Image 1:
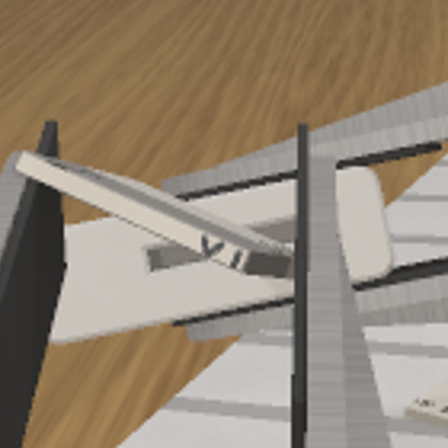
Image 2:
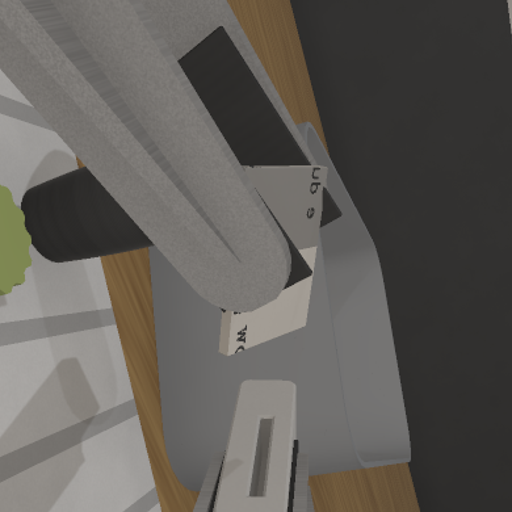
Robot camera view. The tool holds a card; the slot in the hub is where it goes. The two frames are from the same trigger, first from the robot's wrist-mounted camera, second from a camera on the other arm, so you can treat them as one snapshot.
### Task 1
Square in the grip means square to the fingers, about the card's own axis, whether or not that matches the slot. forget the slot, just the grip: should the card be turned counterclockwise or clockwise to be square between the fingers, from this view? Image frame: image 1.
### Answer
counterclockwise
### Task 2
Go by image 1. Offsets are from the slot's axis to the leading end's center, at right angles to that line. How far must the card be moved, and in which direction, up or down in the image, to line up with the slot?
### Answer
2 mm down
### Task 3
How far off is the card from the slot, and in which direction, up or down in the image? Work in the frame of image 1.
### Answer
2 mm up
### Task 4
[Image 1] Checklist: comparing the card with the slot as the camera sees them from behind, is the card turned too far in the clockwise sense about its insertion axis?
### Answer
Yes
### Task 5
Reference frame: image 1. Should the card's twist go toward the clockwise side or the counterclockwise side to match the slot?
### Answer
counterclockwise
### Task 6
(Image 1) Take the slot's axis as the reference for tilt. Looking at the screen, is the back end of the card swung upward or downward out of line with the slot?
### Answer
upward
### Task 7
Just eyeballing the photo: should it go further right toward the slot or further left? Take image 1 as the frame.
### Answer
It should go further left.
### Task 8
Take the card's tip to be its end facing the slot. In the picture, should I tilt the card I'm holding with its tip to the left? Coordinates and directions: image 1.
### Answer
Yes
